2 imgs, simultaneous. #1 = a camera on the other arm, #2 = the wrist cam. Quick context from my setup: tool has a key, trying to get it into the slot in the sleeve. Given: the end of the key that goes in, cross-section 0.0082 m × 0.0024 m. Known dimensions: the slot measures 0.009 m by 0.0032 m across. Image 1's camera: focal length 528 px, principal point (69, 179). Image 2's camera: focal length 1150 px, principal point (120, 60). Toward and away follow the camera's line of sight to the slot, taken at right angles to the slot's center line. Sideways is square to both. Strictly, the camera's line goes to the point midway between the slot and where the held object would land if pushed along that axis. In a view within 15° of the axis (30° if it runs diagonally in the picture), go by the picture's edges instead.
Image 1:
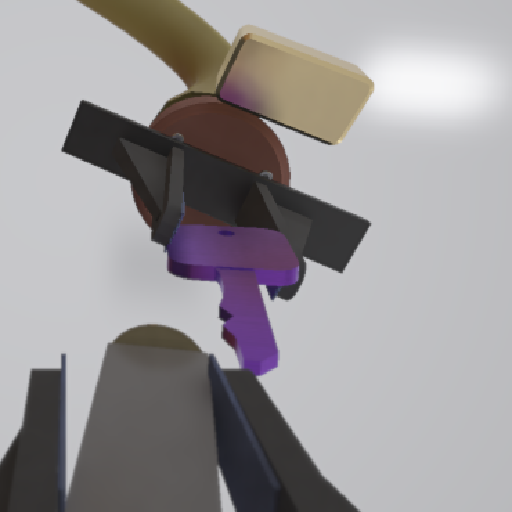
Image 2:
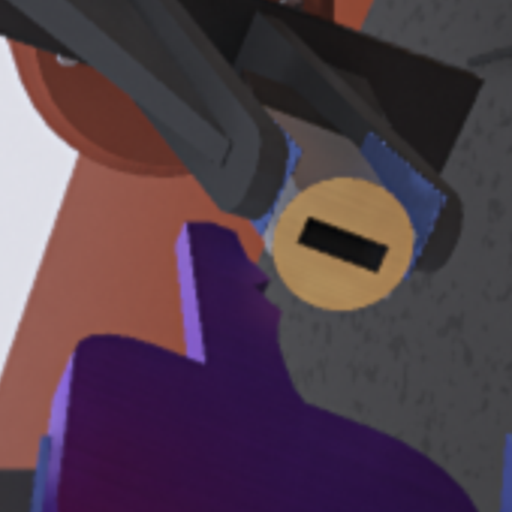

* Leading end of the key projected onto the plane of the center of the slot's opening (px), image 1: (258, 395)
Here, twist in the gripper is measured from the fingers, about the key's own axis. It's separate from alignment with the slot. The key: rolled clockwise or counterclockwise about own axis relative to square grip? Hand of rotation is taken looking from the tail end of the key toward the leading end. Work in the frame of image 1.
Clockwise
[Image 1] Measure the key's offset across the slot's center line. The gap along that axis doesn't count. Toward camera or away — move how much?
3.3 mm toward the camera.
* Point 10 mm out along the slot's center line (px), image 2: (362, 284)
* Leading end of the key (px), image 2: (219, 237)
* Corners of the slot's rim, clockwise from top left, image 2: (308, 215), (389, 246), (377, 273), (295, 243)
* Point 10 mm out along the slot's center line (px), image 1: (158, 336)
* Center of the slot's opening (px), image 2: (342, 244)
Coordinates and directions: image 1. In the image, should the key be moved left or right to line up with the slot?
Left
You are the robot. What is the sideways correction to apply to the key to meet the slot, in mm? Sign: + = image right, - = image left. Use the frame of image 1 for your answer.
-13.0 mm
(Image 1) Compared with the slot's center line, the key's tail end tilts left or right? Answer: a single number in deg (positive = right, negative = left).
+1
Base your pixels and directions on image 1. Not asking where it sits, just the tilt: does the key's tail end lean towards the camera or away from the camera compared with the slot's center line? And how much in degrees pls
1° towards
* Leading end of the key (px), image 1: (251, 368)
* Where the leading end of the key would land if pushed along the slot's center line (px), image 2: (214, 214)
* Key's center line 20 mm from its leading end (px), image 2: (238, 325)
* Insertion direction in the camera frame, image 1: [-0.20, 0.21, -0.96]
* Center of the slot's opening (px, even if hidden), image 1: (155, 372)
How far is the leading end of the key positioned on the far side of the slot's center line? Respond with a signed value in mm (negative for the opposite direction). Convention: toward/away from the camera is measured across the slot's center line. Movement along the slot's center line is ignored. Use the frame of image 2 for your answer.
-7.6
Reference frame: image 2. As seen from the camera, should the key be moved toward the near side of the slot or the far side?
far
